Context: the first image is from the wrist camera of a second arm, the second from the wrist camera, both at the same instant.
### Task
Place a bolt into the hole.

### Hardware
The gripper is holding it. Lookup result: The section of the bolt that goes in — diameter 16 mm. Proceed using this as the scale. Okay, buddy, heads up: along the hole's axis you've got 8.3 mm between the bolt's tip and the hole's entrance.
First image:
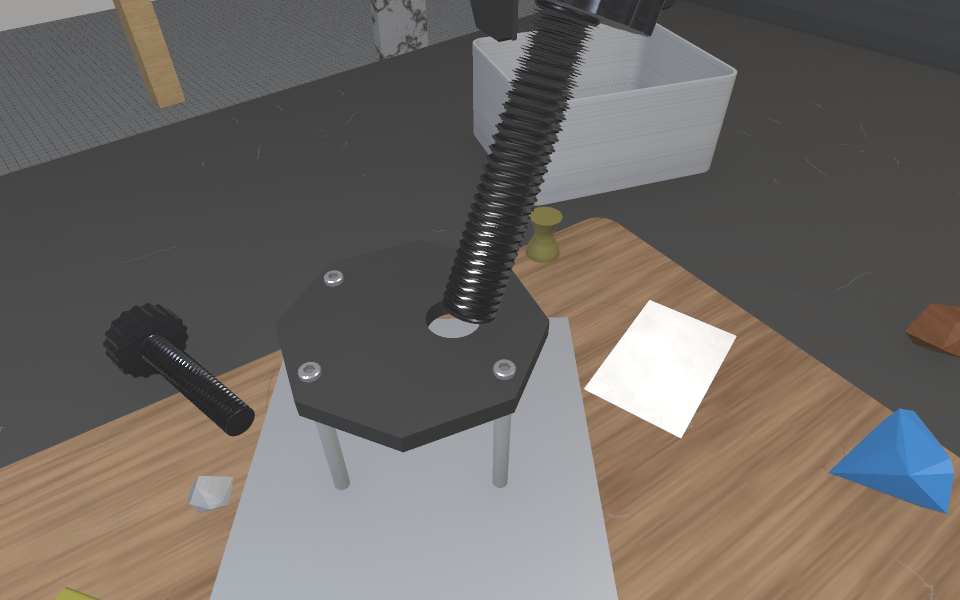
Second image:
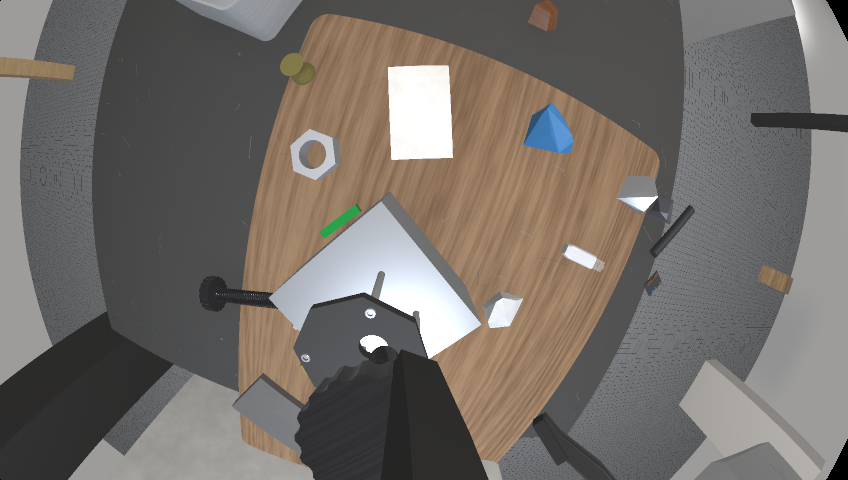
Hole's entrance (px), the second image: (373, 347)
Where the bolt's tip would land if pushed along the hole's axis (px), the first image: (468, 331)
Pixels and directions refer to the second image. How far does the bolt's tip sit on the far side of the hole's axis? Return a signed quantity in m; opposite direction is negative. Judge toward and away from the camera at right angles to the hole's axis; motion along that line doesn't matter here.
0.0003
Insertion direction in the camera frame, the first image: [0.00, 0.74, 0.67]
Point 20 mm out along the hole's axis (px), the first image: (451, 264)
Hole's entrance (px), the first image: (453, 317)
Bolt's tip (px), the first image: (468, 310)
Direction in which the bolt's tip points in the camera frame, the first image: [-0.29, 0.86, 0.42]
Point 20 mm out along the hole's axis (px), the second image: (368, 370)
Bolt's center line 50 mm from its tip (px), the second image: (380, 391)
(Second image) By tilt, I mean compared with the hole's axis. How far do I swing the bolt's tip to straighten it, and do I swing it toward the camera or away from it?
24°, toward the camera
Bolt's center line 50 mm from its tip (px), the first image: (527, 133)
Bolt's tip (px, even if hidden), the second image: (384, 359)
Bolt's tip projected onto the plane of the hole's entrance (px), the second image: (385, 350)
